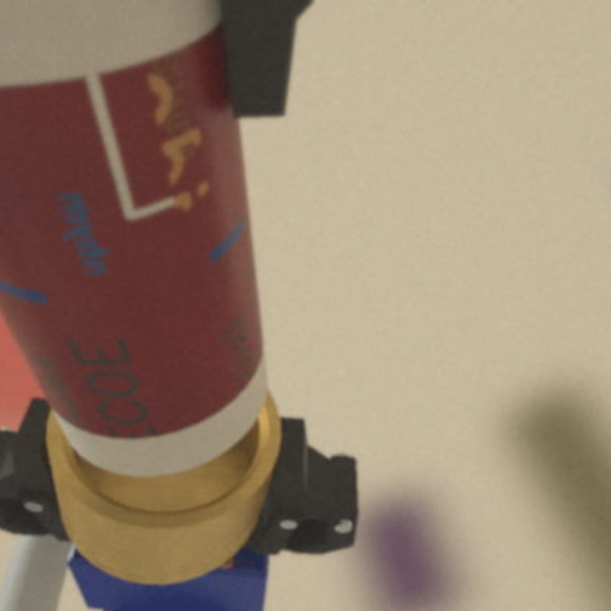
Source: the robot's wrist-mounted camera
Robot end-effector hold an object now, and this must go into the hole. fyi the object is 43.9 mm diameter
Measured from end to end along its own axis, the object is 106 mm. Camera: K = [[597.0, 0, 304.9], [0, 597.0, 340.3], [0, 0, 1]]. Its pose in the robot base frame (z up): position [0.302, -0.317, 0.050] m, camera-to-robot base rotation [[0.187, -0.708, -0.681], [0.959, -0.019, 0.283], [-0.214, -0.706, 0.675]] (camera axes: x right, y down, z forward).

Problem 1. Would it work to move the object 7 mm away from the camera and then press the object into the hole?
Not yet. Tilt the object's rear end 13 degrees right and 2 degrees towards the camera, pivoting on its leading end. Then make that move, and guide it straight in.
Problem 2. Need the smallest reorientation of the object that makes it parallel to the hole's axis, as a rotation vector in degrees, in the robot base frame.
[1, 4, 12]
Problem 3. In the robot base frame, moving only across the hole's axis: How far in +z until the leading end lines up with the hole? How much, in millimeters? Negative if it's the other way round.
7
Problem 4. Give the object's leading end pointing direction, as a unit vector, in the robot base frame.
[-0.98, 0.21, -0.02]
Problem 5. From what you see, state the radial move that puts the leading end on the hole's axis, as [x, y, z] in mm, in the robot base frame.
[0.3, 1.5, 7.1]
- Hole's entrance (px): (169, 421)
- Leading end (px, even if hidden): (167, 393)
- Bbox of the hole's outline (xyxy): [70, 352, 261, 507]
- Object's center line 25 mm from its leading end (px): (142, 308)
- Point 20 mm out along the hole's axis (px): (172, 370)
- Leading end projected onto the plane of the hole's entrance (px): (164, 446)
